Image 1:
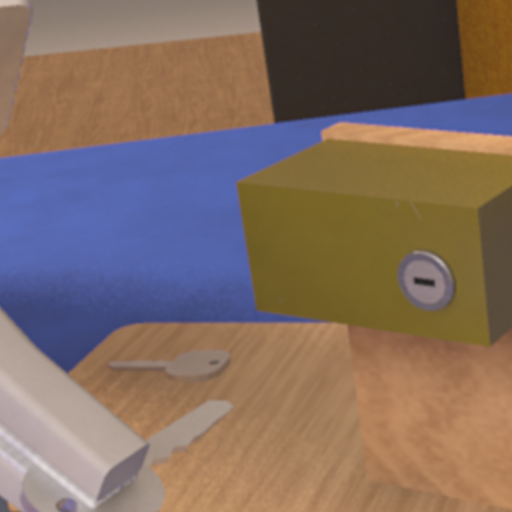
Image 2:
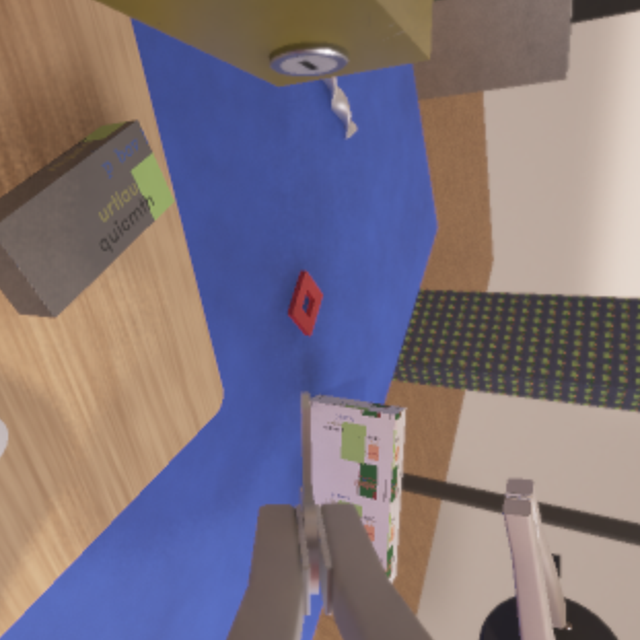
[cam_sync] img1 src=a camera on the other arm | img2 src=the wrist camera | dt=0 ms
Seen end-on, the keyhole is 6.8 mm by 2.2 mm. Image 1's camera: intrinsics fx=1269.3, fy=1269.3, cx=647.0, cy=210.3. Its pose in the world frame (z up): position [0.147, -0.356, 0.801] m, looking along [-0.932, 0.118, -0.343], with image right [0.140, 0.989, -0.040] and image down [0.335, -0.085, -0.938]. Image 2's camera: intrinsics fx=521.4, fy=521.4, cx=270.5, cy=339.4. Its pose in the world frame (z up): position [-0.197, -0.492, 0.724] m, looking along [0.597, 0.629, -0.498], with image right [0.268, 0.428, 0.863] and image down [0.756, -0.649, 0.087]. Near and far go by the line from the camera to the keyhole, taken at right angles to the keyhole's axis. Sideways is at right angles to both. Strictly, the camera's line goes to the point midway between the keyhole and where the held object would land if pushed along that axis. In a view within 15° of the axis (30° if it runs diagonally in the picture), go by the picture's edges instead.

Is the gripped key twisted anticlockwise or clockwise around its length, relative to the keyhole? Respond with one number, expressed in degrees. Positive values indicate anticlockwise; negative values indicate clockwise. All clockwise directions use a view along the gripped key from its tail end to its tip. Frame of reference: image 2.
-31
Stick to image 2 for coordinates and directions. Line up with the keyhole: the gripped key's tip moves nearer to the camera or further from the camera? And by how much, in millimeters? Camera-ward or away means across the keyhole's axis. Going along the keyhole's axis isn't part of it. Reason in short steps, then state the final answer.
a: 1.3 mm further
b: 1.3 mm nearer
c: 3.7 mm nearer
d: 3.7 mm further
Image 2: tip at [304, 392], keyhole at [308, 65]
Image 1: tip at [229, 406], keyhole at [424, 282]
Let g be the gap along the axis, d the offset away from image 2's camera, and s the offset to the right in image 2
s ≈ -1.0 mm
In image 2 it looks 70.3 mm out along the axis: 0.96 g + 0.28 d = 70.3
In image 1 it looks -2.8 mm across the axis (down is positive): 0.89 d - 0.46 s = -2.8
Solving: g = 74.3 mm, d = -3.7 mm
Answer: d
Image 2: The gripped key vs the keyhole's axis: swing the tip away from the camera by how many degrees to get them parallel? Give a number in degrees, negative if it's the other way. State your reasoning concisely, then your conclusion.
Tip at [304, 392]
30 mm back along its center line: [307, 507]
If it were straight, that would be at [305, 506]
The difference has a component of 1.4 px nearer to the camera
At about 2.02 px/mm, that's 1.4 / 2.02 = 0.7 mm
Its tail end leans asin(0.7 / 30) = 1° that way, so its tip points further from the camera
Answer: -1
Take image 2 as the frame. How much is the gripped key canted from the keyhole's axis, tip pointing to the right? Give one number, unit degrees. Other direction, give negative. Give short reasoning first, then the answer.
Tip at [304, 392]
30 mm back along its center line: [307, 507]
If it were straight, that would be at [305, 506]
The difference has a component of 2.6 px to the right
At about 3.96 px/mm, that's 2.6 / 3.96 = 0.7 mm
Its tail end leans asin(0.7 / 30) = 1° that way, so its tip points to the left
Answer: -1
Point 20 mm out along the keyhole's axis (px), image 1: [382, 311]
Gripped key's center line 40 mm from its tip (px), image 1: [87, 497]
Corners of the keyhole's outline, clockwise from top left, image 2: [297, 61], [306, 60], [319, 68], [310, 70]
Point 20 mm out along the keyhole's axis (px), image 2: [308, 160]
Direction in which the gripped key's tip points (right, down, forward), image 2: [-0.04, -0.98, -0.17]
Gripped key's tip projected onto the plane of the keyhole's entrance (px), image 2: [304, 60]
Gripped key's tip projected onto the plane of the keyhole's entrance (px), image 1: [412, 277]
